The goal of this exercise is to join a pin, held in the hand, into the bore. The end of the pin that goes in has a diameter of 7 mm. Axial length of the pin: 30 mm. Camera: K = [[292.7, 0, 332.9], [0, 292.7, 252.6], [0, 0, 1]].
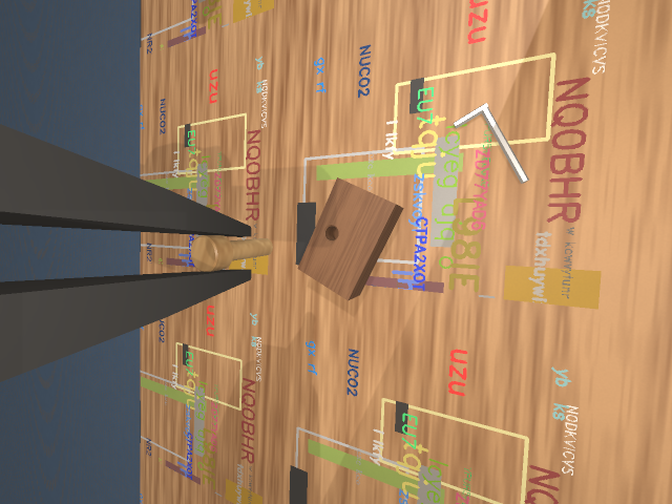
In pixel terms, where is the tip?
(265, 246)
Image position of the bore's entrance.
(331, 233)
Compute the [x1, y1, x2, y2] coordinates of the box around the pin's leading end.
[258, 238, 272, 255]
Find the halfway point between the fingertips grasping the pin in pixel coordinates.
(245, 253)
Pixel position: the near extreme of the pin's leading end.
(272, 247)
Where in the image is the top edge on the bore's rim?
(331, 226)
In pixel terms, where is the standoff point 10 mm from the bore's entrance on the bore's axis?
(322, 232)
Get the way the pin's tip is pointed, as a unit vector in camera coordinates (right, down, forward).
[0.43, -0.09, 0.90]
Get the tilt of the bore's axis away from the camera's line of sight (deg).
26°
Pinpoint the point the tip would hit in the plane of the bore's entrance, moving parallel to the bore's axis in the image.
(316, 245)
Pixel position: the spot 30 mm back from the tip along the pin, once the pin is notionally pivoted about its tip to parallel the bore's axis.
(203, 247)
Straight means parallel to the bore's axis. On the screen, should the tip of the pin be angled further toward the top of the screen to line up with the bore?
No
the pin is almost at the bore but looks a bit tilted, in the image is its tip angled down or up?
its tip is angled up.
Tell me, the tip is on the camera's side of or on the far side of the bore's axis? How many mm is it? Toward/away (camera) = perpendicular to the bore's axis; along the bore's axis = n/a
far side, 8.3 mm
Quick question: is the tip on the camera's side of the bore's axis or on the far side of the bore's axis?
far side
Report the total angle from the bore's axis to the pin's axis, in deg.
4°
